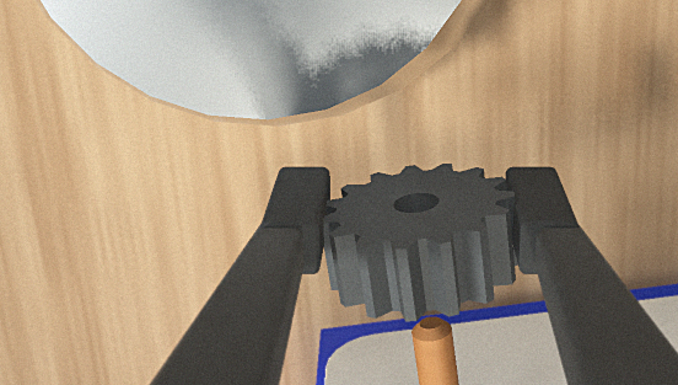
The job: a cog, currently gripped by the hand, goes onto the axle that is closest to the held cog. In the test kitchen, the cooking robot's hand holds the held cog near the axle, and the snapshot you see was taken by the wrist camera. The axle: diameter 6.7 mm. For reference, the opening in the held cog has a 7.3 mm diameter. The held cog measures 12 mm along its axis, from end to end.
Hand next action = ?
It's lined up and straight, so guide it straight on.
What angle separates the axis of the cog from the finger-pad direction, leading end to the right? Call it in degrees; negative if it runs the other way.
7
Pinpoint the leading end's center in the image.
(424, 270)
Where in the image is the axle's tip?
(430, 322)
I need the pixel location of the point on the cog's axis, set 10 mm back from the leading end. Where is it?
(417, 214)
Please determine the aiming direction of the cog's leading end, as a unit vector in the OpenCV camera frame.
[0.12, 0.92, 0.38]
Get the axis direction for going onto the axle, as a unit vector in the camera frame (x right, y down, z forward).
[0.13, 0.91, 0.39]
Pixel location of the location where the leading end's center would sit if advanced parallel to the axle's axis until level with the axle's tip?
(432, 322)
